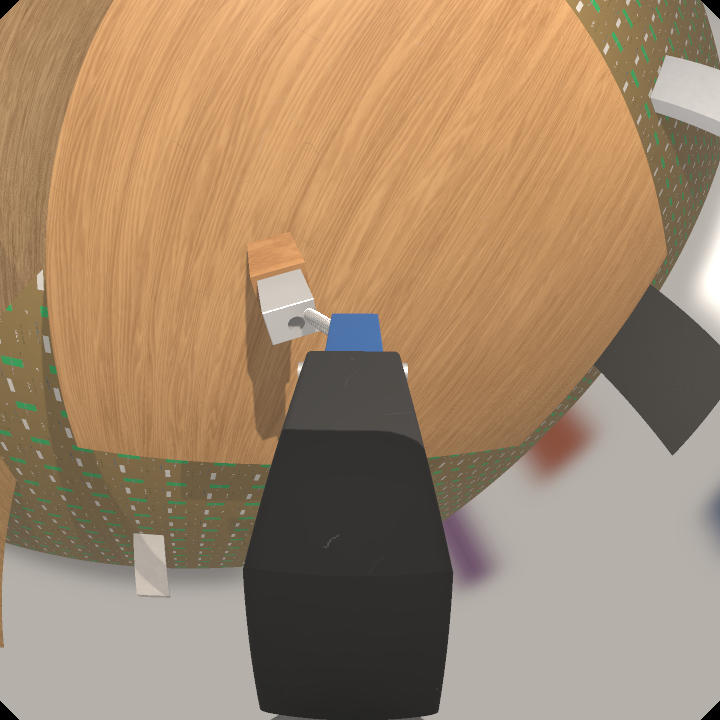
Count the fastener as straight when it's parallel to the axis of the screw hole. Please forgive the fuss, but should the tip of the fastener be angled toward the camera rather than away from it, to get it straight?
Yes
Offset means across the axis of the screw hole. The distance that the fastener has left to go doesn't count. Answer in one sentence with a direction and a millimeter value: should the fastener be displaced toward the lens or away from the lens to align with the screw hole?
It should be displaced 4 mm away from the lens.
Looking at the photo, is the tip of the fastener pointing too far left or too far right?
It's pointing too far left.
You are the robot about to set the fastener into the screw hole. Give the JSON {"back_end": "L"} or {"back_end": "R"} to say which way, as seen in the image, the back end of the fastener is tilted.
{"back_end": "R"}
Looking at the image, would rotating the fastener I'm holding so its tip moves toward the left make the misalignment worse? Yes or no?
Yes
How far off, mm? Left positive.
-8 mm
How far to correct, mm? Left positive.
8 mm
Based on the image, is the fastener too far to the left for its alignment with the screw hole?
No
